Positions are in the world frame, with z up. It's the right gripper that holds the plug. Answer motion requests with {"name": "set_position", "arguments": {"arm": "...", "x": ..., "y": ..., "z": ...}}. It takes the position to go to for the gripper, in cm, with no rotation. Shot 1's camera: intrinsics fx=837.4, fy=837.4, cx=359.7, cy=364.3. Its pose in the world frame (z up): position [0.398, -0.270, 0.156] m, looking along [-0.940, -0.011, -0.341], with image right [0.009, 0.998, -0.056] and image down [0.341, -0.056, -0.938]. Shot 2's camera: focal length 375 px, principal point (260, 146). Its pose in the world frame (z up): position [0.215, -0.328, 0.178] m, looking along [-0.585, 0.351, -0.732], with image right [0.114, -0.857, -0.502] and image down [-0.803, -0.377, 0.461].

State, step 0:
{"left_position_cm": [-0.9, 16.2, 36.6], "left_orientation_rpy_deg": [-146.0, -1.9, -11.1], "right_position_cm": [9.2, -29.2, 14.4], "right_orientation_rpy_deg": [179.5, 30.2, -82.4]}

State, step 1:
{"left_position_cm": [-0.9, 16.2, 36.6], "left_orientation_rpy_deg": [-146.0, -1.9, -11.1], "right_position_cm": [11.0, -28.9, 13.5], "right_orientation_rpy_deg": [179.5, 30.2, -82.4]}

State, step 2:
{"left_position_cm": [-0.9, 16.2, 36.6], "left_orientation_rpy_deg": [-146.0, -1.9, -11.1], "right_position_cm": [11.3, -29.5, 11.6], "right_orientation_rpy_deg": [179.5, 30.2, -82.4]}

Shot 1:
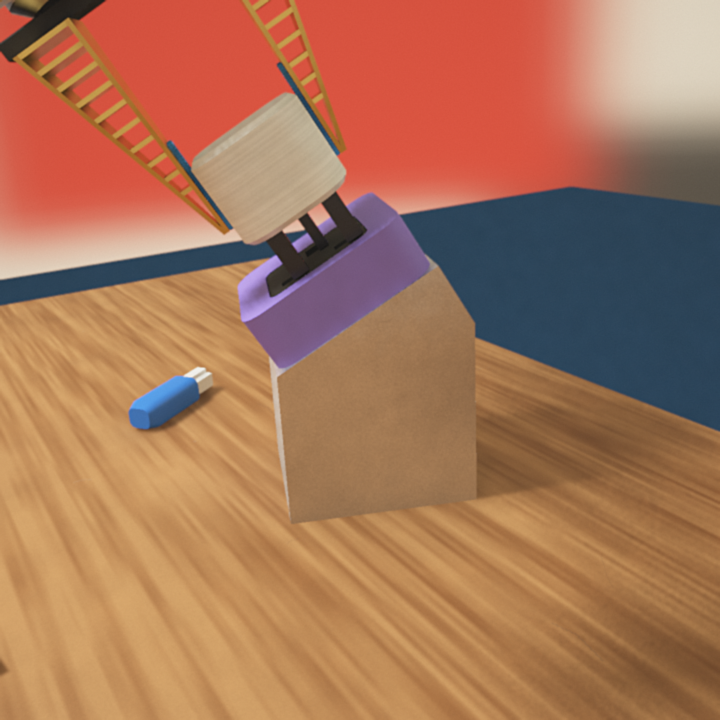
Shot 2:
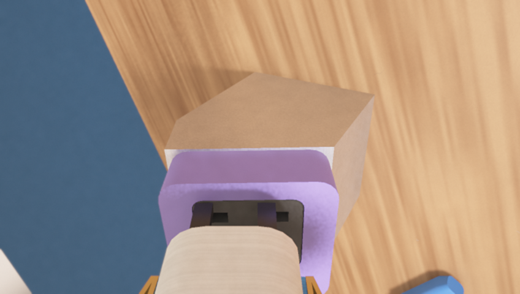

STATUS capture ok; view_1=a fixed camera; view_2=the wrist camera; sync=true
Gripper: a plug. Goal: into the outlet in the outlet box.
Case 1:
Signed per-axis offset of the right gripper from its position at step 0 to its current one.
[2.1, -0.3, -2.8]
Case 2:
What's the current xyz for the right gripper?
[11.3, -29.5, 11.6]
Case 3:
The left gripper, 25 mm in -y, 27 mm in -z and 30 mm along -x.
{"name": "set_position", "arguments": {"arm": "left", "x": -3.9, "y": 13.7, "z": 33.9}}
